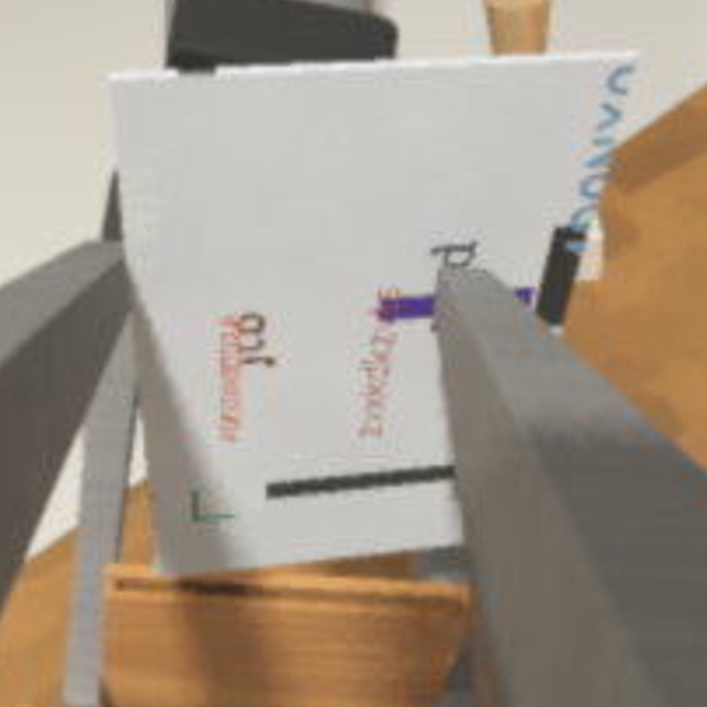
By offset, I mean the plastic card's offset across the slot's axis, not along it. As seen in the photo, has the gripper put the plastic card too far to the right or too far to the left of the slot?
It has put it too far to the right.

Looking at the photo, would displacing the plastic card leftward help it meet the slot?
Yes

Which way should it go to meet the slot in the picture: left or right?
Left

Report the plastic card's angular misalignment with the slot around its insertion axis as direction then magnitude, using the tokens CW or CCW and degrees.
CCW 9

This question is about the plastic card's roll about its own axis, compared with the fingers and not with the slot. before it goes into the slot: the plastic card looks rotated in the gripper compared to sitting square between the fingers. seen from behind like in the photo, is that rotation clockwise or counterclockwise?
counterclockwise

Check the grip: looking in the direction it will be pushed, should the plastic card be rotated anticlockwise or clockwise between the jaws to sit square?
It should be rotated clockwise between the jaws.

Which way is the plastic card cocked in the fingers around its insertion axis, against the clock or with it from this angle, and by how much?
Against the clock, 12°

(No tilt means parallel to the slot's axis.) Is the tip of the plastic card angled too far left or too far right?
Too far right

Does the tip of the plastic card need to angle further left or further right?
Further left

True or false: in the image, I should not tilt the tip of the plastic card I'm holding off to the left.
False
